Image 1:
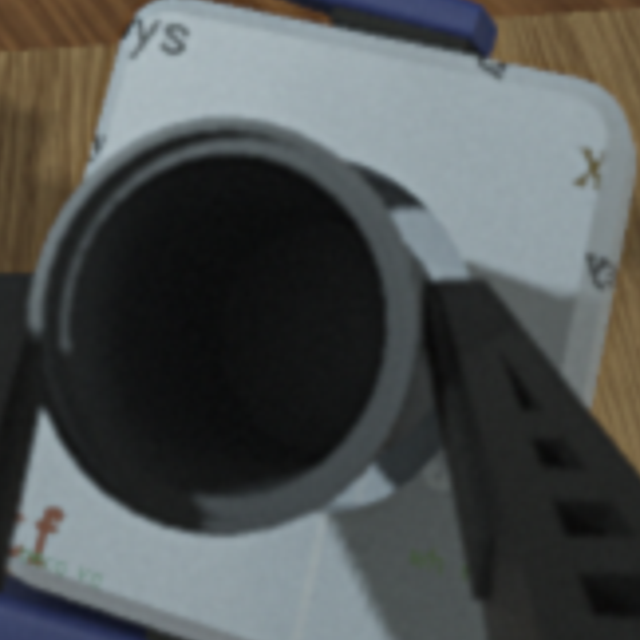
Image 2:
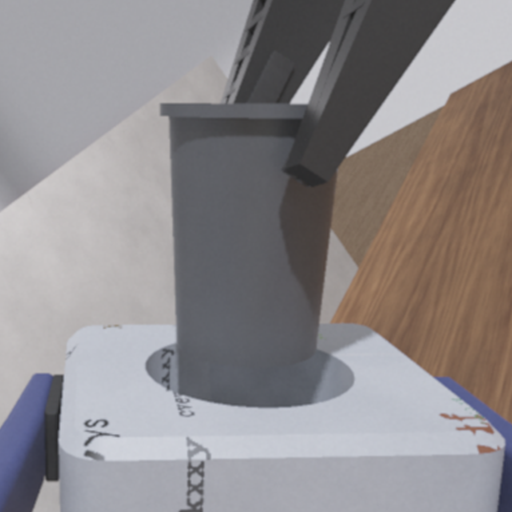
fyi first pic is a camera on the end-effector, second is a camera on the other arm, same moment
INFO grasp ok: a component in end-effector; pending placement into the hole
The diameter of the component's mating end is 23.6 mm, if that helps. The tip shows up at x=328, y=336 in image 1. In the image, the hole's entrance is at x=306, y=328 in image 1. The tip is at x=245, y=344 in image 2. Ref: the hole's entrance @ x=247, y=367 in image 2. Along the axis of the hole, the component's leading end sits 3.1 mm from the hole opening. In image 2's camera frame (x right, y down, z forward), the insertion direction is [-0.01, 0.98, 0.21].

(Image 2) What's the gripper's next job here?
It's lined up and straight, so push it straight in.
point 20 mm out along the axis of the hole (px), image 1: x=256, y=320
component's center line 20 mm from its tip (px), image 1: x=280, y=328
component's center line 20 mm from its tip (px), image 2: x=250, y=228
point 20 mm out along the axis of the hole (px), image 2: x=252, y=250
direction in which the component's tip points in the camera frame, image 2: [-0.01, 0.98, 0.21]
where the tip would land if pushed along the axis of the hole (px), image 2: x=244, y=361
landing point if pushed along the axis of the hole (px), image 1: x=335, y=337
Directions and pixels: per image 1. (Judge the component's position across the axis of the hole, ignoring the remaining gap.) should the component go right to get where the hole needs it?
no
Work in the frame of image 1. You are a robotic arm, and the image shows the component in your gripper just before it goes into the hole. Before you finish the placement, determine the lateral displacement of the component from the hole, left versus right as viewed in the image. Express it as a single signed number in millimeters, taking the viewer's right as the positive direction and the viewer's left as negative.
+3.0 mm
